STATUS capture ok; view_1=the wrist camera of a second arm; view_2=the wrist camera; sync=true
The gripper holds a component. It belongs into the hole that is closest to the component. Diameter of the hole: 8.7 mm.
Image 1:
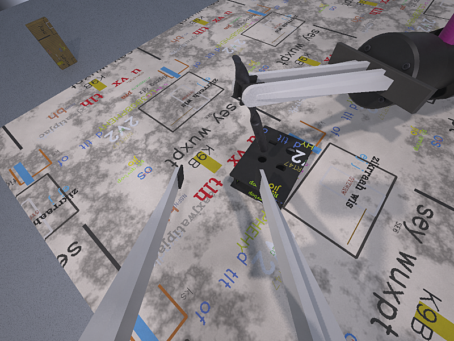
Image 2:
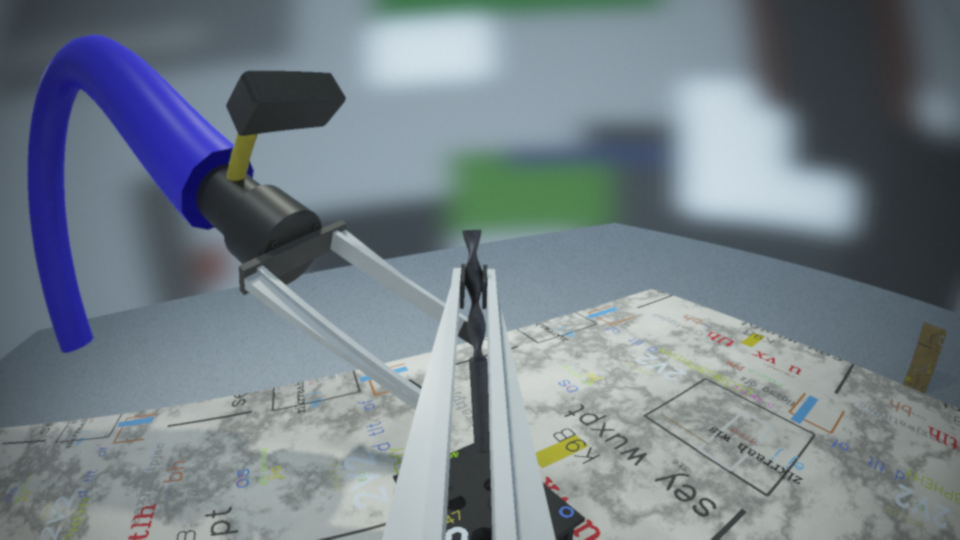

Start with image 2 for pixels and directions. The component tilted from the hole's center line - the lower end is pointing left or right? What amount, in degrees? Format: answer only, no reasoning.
1.5 degrees left
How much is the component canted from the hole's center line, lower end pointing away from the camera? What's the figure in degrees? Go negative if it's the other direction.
-15.5
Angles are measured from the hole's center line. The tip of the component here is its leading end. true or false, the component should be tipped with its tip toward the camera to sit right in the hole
false
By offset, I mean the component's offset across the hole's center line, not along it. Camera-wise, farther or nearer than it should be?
Farther
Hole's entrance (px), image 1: (262, 158)
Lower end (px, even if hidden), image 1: (264, 149)
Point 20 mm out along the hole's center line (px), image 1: (264, 146)
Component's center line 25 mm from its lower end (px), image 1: (259, 133)
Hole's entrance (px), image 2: (493, 484)
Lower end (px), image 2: (483, 449)
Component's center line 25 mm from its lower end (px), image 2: (480, 396)
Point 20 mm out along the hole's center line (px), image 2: (491, 454)
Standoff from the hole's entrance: 21 mm
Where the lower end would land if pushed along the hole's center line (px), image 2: (486, 481)
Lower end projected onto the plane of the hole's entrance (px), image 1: (262, 162)
